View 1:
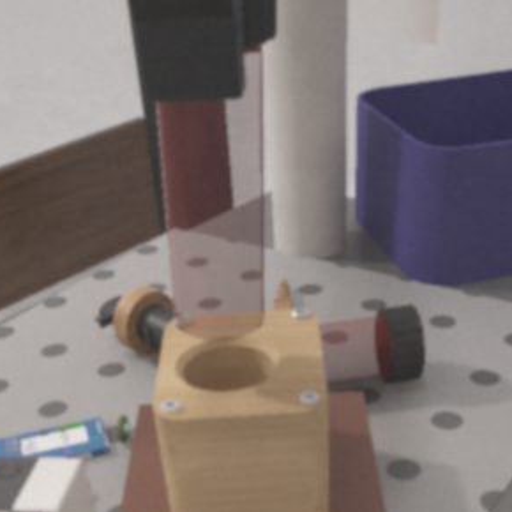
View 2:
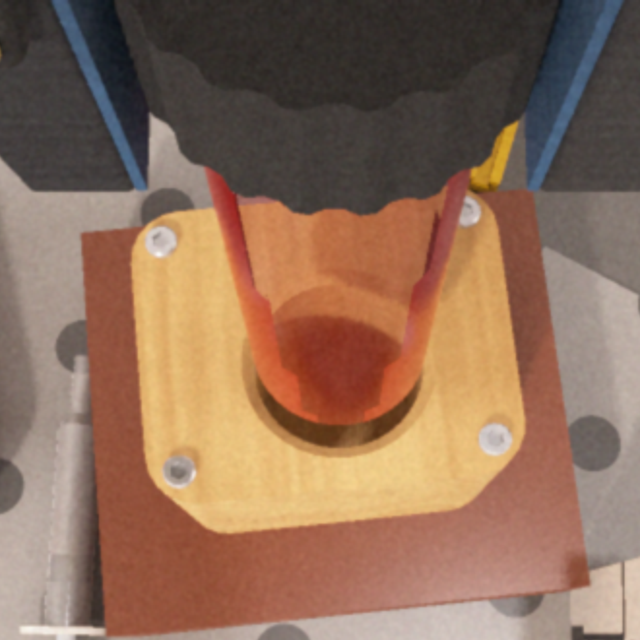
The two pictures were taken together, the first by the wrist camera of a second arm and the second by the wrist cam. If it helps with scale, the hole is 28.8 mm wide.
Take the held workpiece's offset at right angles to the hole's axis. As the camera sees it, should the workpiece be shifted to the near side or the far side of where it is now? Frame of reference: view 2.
the far side

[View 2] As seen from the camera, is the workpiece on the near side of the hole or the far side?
near

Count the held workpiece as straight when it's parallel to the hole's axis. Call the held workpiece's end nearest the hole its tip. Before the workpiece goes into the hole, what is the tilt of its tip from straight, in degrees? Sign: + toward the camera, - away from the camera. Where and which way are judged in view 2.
+3.1°
